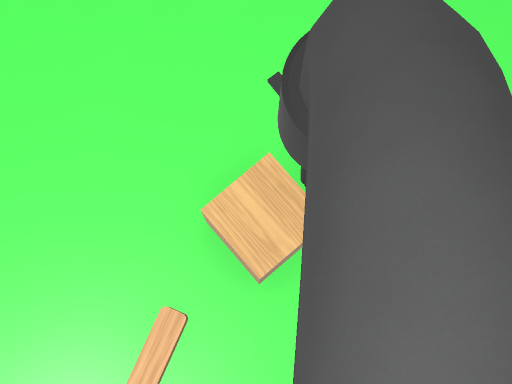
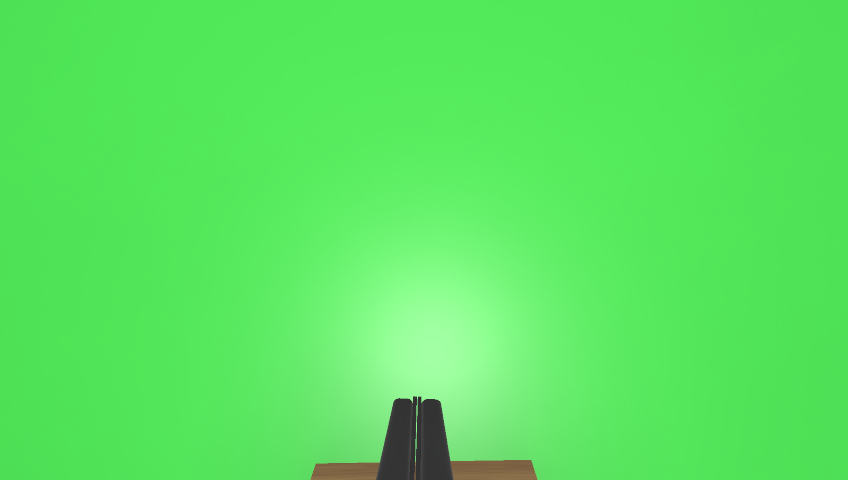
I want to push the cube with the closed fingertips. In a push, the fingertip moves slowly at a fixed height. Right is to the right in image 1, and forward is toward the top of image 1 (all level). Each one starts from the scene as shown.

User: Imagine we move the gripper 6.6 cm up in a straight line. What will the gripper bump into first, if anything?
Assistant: Nothing

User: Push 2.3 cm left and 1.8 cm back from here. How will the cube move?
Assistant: It slides along with almost no turn.

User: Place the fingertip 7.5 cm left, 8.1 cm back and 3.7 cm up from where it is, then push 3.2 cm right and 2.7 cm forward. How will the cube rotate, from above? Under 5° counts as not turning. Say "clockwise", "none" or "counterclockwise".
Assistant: counterclockwise
